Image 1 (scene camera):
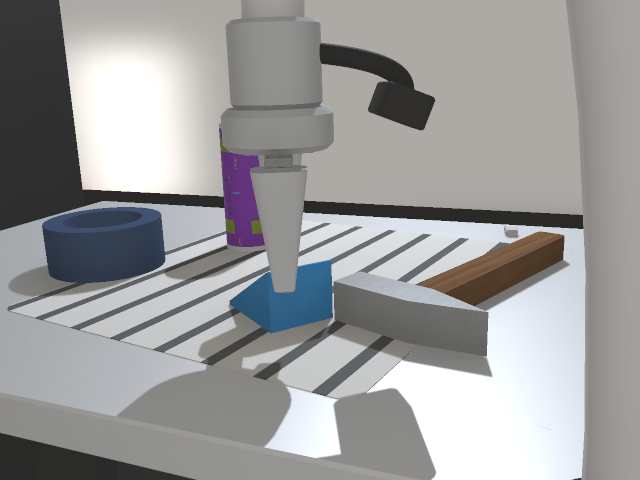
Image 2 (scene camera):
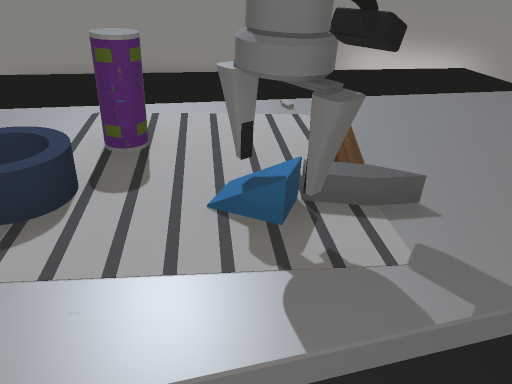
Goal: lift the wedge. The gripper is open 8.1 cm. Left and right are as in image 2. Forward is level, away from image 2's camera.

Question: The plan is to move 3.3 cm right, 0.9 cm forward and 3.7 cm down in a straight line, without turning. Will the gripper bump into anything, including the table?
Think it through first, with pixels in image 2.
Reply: Path of the gripper's tip: (275, 173) to (305, 204)
Height above the table: 3.9 cm to 0.2 cm
After 2.1 cm, a finger hits the wedge at (262, 169).
Answer: Yes
